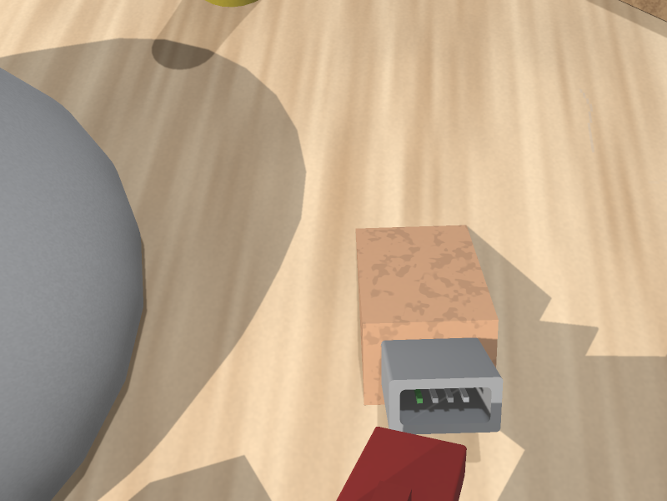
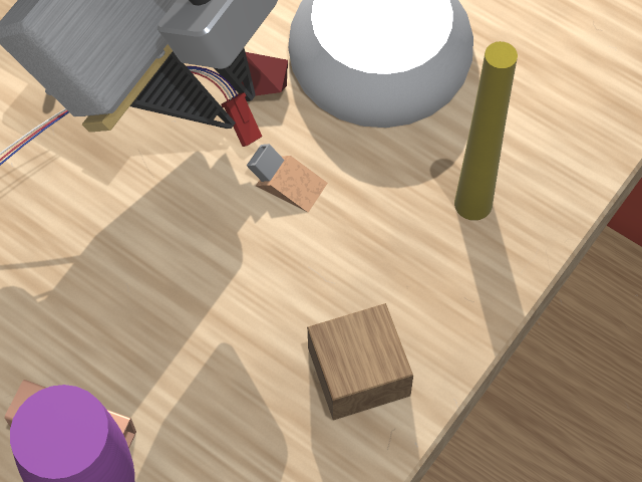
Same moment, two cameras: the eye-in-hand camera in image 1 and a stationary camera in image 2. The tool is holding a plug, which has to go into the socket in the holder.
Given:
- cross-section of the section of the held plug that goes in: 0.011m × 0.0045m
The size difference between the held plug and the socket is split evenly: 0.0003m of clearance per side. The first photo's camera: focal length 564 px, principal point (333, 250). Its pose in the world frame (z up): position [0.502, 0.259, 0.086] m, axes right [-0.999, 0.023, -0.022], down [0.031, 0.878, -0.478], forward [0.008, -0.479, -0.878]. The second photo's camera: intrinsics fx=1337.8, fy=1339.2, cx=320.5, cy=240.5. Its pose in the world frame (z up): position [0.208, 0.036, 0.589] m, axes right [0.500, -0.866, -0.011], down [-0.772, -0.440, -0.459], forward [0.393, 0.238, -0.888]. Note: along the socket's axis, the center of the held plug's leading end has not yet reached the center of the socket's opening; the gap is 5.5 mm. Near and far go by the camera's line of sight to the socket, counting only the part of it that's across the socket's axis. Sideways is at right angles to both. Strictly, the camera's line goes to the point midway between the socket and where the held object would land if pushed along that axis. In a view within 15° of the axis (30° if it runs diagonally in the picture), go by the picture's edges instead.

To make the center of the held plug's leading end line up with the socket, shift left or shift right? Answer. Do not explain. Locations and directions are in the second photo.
Left
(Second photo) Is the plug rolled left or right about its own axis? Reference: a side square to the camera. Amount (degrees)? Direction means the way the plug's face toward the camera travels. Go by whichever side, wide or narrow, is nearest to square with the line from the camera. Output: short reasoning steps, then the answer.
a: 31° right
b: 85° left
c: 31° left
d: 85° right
Across its leading end, its midline runs from (244, 146) to (260, 136)
Square to the camera, that would run from (242, 146) to (262, 137)
So it's rolled about 31° right
Final answer: a
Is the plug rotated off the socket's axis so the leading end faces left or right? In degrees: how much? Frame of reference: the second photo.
18° left
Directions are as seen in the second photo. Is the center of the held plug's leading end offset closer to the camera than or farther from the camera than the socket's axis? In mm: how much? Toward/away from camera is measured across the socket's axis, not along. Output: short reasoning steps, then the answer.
The second photo: leading end at (252, 141), socket at (257, 154)
The first photo: leading end at (419, 450), socket at (445, 406)
Let g be the gap along the axis, d the offset away from the second photo's camera, and s the offset to the right in the second photo
s ≈ 2.5 mm
In the second photo it looks 6.7 mm out along the axis: 0.91 g + 0.41 d = 6.7
In the first photo it looks -4.7 mm across the axis (right is positive): -0.72 d - 0.69 s = -4.7
Solving: g = 5.5 mm, d = 4.1 mm
Final answer: 4.1 mm farther
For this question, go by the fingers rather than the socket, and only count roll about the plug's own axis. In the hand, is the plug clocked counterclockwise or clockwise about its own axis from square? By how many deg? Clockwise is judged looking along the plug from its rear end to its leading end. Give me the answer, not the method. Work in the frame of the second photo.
0°
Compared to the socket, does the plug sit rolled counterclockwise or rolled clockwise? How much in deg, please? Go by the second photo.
2° clockwise
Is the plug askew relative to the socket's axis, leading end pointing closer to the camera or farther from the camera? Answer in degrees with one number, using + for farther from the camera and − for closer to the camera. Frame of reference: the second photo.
-11
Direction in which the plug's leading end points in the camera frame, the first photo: [0.36, -0.27, 0.89]
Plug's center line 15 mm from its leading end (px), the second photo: (240, 114)
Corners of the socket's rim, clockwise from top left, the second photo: (260, 146), (266, 145), (254, 163), (248, 163)
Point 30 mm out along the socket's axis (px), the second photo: (219, 114)
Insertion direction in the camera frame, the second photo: [0.61, 0.64, 0.48]
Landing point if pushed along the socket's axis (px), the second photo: (259, 148)
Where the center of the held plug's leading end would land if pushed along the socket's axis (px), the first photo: (413, 424)
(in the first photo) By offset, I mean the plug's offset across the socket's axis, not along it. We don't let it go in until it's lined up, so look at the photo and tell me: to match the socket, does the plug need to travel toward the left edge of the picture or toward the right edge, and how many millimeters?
Toward the right edge, 4.6 mm
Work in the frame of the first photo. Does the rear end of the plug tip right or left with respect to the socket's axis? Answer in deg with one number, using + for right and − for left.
-21
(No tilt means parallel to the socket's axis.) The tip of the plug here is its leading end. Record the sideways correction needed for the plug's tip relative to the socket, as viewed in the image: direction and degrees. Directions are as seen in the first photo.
Left, 21°
